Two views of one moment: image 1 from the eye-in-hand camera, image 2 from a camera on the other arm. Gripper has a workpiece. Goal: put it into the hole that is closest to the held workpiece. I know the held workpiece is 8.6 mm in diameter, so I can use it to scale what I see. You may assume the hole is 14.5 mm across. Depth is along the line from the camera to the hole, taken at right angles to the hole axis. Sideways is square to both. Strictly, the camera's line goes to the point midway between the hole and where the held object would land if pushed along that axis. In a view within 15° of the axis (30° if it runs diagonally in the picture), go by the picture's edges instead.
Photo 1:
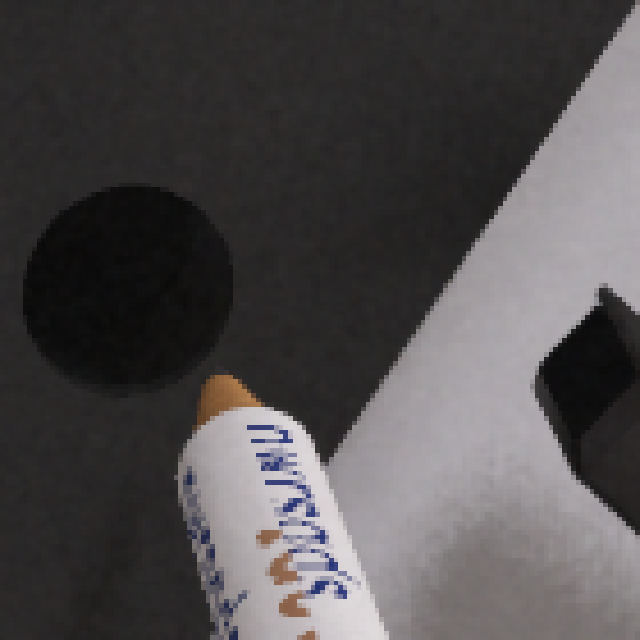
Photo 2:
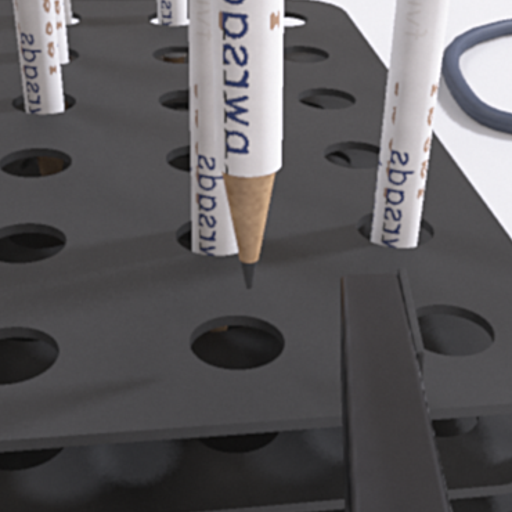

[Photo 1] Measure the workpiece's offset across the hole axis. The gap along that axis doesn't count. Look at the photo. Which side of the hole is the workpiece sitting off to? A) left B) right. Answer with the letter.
B
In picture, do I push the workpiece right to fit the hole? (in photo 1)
No
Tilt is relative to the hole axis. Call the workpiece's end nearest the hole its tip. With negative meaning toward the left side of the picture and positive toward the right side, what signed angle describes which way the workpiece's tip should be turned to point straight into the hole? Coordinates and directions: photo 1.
-2°
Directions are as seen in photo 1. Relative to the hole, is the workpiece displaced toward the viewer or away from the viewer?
Away from the viewer
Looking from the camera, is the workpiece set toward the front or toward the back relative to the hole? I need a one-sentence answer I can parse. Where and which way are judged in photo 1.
It is set toward the back.
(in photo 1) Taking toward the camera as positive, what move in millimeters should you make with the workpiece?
2.7 mm
